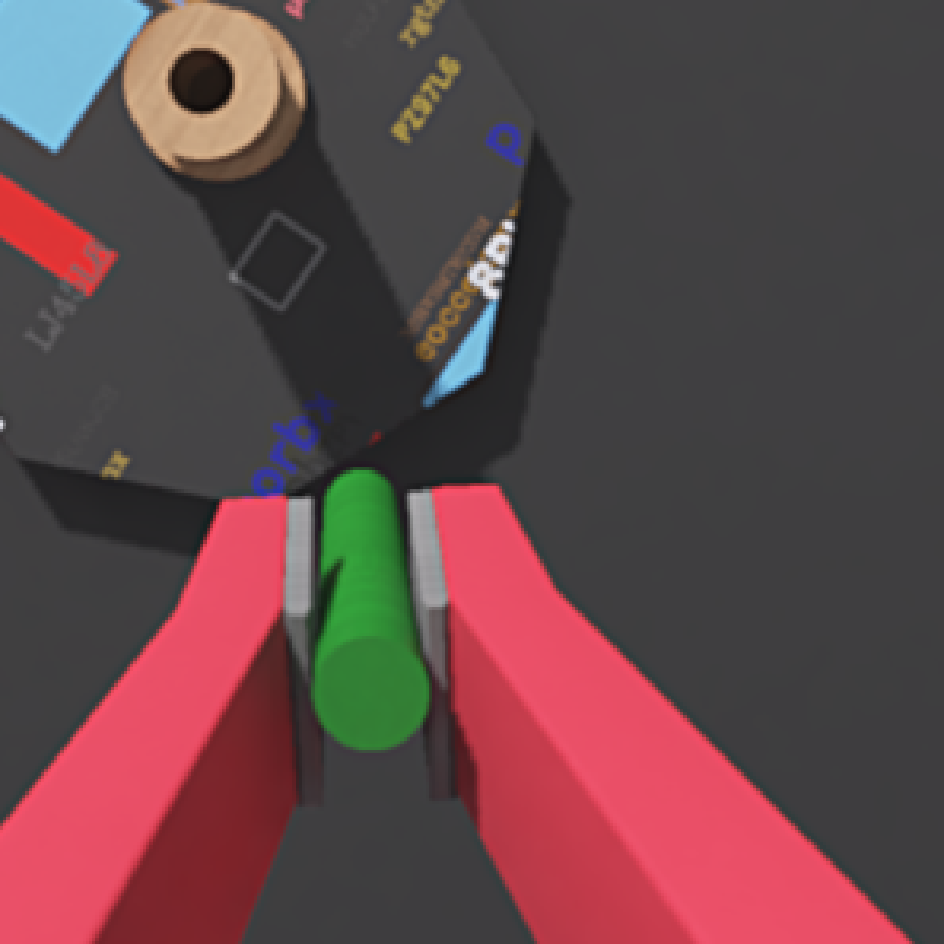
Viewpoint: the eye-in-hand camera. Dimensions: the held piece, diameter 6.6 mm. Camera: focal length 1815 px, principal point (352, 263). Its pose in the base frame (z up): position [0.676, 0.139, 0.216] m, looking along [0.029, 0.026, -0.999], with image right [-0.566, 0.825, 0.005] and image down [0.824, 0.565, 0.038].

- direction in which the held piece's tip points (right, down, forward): [0.00, -0.04, 1.00]
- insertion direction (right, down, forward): [0.00, -0.04, 1.00]
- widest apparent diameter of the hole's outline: 68 px
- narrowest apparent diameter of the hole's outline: 68 px
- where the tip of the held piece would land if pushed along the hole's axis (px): (359, 477)

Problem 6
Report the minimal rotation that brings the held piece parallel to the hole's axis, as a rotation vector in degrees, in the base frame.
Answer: [0, 0, 0]

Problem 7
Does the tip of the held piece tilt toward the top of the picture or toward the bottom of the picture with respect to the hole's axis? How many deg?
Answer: 0°

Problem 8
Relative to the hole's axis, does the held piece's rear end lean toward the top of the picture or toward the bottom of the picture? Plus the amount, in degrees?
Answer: 0°

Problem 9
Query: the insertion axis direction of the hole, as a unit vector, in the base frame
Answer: [0.00, 0.00, -1.00]

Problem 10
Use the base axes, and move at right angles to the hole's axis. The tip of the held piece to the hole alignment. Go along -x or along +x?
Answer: -x

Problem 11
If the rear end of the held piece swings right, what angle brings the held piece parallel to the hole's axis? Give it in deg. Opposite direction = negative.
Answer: 0

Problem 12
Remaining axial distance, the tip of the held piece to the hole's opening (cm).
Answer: Unclear from nearly end-on: roughly 1.20 to 3.20 cm. A side view would help.
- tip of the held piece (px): (361, 506)

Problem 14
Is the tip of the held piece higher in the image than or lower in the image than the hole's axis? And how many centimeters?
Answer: 3.99 cm lower

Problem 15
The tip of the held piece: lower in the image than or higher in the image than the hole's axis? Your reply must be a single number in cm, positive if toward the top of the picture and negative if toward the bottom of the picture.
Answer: -3.99
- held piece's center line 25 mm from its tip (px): (364, 560)
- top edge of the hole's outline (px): (201, 46)
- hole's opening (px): (201, 81)

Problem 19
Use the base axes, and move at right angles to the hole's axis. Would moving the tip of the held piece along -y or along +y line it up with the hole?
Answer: -y
